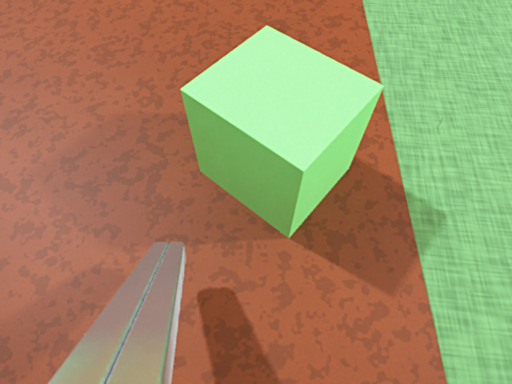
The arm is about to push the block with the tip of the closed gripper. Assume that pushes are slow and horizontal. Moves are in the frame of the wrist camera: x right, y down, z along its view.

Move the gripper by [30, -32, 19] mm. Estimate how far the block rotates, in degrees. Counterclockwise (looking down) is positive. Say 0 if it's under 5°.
0

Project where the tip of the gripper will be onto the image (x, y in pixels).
[265, 155]

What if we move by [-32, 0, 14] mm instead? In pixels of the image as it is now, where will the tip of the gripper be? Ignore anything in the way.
[92, 242]
